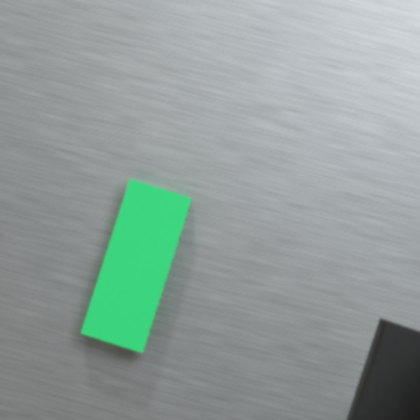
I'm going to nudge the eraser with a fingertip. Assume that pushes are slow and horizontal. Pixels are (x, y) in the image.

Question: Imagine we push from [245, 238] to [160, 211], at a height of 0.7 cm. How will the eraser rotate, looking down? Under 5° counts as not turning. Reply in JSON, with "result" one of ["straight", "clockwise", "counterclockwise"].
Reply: {"result": "counterclockwise"}

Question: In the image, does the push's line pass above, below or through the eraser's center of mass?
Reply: Above it

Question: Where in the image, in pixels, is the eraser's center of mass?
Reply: [137, 265]
